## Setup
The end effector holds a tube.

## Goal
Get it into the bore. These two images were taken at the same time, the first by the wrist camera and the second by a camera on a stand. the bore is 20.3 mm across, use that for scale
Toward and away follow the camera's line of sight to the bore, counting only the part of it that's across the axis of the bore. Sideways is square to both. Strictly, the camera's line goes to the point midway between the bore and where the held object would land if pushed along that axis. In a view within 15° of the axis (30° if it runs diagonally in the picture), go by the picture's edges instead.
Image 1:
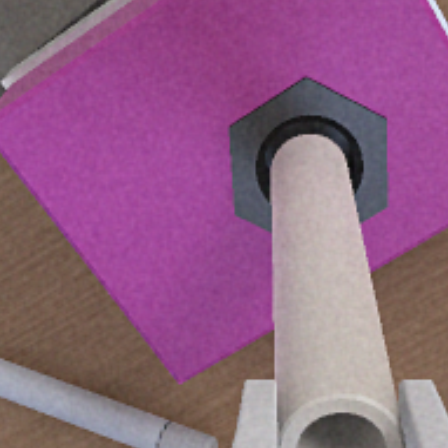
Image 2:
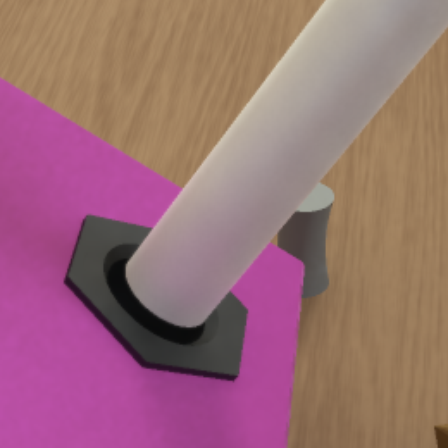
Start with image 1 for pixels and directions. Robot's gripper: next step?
It's lined up and straight, so slide it straight in.
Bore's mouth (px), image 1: (309, 168)
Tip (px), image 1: (309, 171)
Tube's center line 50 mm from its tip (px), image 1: (318, 257)
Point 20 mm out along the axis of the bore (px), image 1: (312, 198)
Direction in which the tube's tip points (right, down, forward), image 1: [0.00, -0.46, 0.89]
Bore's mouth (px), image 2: (162, 293)
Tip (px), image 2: (167, 290)
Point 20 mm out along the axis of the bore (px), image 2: (224, 214)
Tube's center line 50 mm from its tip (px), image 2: (336, 76)
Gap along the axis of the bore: 1.3 mm
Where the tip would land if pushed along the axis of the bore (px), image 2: (163, 295)
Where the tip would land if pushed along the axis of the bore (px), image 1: (308, 170)
